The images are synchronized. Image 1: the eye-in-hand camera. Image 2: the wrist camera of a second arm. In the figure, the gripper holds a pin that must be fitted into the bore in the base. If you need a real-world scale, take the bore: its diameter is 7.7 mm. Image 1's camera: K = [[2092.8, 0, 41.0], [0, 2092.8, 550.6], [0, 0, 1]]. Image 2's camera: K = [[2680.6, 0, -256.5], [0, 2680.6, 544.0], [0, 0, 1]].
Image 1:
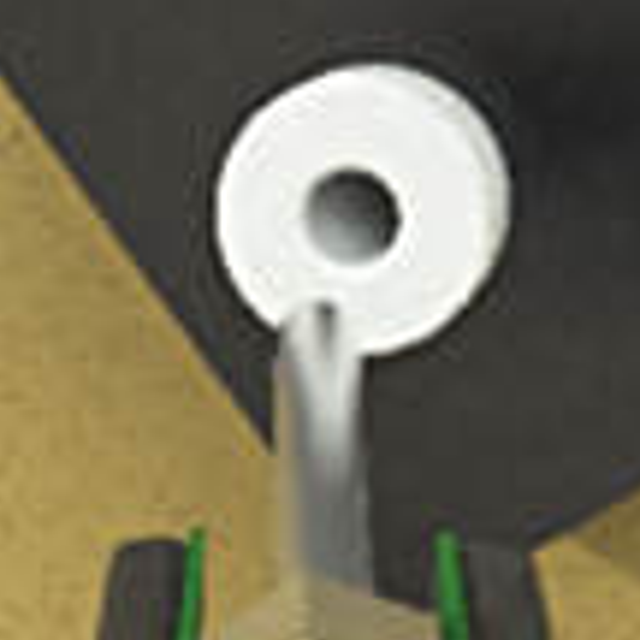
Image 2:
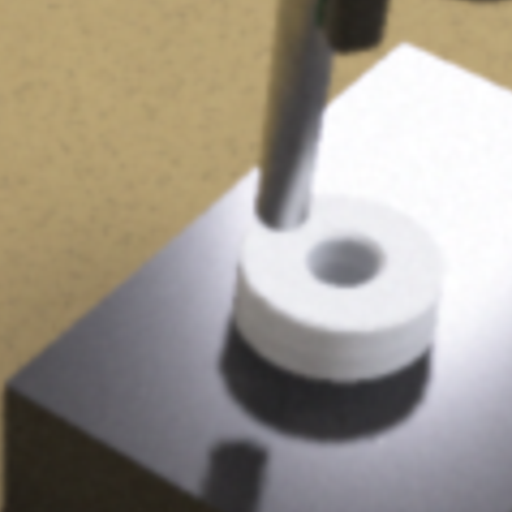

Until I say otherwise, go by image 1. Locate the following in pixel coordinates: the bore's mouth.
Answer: (349, 221)
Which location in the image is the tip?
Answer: (316, 334)
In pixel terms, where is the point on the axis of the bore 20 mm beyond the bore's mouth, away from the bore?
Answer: (276, 279)
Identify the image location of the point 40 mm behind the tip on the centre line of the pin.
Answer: (320, 577)
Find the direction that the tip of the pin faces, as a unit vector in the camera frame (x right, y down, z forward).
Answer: [0.11, -0.44, 0.89]
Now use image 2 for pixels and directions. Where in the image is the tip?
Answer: (282, 208)
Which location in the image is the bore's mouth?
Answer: (342, 258)
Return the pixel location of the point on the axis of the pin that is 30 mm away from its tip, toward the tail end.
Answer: (306, 30)
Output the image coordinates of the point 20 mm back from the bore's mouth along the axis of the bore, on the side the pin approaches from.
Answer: (364, 105)
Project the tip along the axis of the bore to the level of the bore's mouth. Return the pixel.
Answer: (275, 265)
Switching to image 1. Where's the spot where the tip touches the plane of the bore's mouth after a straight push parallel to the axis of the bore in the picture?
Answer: (343, 310)
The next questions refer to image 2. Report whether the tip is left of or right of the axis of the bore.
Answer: Left
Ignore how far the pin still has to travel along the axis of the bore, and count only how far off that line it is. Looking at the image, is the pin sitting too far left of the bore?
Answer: Yes
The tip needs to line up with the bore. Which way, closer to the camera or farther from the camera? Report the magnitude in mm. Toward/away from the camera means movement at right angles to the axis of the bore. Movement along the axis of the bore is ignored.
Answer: Farther, 2.2 mm
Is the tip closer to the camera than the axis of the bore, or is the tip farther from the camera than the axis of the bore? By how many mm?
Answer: Closer, 2.2 mm
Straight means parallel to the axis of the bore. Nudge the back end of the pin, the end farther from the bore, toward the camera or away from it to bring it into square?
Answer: Away from it
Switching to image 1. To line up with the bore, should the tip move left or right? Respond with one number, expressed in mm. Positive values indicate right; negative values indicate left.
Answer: +0.2
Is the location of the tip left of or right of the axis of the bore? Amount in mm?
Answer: Left, 0.2 mm
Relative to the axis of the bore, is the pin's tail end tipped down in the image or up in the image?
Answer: Down
